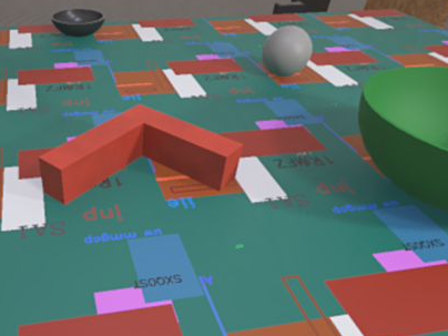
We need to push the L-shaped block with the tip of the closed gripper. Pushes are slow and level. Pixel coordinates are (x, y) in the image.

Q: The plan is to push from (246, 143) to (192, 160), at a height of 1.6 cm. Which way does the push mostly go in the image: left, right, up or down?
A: left

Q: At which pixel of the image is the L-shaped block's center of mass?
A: (139, 150)

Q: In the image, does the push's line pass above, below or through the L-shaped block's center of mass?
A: Below it

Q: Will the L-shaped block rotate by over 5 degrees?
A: Yes
